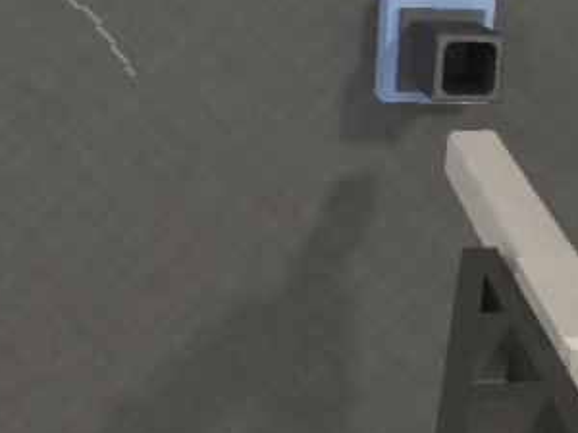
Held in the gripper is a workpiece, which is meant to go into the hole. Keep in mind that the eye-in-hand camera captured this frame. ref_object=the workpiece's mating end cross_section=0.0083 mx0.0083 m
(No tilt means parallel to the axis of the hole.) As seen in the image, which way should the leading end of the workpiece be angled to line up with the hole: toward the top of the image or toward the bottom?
bottom

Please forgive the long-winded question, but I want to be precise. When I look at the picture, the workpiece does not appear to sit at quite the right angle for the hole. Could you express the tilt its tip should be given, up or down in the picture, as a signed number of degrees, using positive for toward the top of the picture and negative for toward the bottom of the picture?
-10°

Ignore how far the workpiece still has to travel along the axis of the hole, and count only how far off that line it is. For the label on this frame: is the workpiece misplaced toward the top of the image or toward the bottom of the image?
Bottom

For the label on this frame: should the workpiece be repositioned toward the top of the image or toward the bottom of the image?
Top

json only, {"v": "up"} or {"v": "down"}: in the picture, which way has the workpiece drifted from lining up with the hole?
{"v": "down"}
